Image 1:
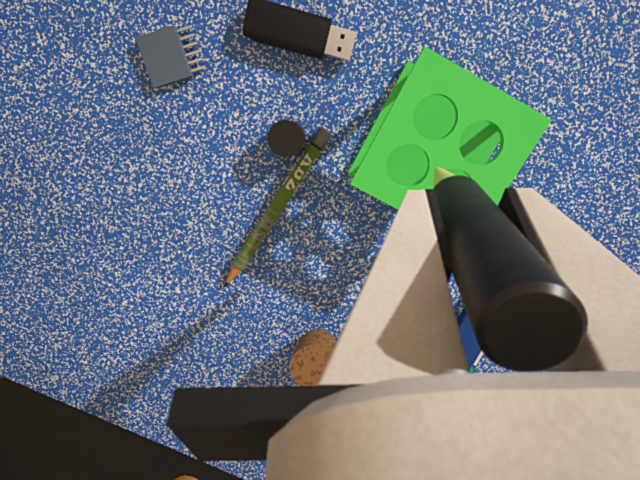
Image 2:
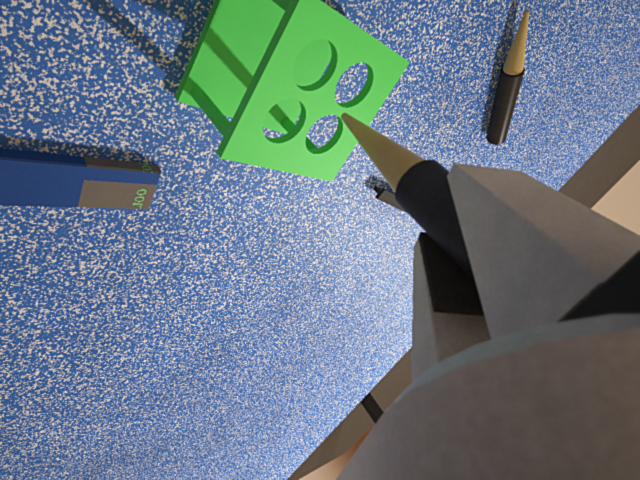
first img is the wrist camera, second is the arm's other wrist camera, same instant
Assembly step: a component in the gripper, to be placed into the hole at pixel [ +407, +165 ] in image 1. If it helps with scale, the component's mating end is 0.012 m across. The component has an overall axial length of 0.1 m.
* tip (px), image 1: (437, 170)
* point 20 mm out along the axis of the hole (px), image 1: (417, 171)
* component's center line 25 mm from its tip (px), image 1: (448, 188)
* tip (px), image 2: (344, 116)
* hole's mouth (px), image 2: (315, 66)
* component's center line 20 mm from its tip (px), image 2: (379, 148)
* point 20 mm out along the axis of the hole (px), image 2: (351, 97)
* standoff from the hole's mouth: 18.1 mm
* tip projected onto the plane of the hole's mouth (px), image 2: (313, 87)
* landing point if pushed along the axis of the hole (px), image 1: (426, 165)
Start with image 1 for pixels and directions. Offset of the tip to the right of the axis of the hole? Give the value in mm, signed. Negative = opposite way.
7.4
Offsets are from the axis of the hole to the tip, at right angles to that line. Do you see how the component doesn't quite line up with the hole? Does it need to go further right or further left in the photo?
It needs to go further left.
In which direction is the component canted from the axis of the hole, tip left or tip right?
right
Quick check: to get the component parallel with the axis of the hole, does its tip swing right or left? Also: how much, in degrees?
left, 5 degrees
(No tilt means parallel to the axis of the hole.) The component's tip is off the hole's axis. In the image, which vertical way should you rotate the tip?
Down
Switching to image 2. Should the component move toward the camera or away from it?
toward
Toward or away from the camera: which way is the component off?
Away from the camera
